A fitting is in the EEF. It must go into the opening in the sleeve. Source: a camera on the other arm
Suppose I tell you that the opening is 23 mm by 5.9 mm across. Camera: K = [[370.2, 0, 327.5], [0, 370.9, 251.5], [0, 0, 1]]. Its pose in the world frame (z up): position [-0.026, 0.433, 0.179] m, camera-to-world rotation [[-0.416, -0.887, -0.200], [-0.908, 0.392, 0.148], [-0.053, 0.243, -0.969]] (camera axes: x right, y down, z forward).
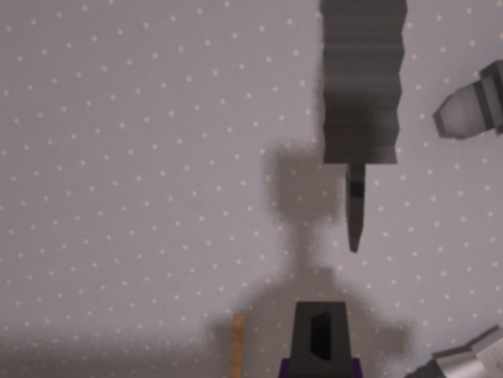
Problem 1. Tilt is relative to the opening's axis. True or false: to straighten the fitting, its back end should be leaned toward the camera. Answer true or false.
true
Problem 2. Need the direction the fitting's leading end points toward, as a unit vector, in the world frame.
[-0.90, 0.42, -0.11]
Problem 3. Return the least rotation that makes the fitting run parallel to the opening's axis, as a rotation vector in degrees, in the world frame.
[-2, -4, -1]
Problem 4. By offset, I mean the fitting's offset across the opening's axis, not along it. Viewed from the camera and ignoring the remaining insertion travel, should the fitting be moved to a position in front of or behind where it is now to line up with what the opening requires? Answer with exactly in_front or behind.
in_front
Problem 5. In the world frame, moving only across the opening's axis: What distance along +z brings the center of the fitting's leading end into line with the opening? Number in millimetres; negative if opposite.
6.2
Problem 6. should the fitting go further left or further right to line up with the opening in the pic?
further left
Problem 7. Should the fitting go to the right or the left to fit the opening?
It should go to the left.
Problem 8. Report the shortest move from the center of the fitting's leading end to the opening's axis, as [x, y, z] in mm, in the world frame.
[2.5, 7.9, 6.2]
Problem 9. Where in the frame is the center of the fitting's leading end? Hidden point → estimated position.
(352, 247)
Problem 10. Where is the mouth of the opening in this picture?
(320, 332)
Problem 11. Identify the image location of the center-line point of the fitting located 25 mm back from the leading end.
(354, 153)
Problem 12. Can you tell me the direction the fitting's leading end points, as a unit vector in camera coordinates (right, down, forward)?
[0.00, 0.94, 0.35]
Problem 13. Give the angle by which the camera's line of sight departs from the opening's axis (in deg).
53.2
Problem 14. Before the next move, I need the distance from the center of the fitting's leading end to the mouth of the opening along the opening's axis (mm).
24.5
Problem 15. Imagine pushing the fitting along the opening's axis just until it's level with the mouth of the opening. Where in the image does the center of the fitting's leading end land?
(349, 320)
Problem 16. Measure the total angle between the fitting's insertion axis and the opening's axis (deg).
4.3
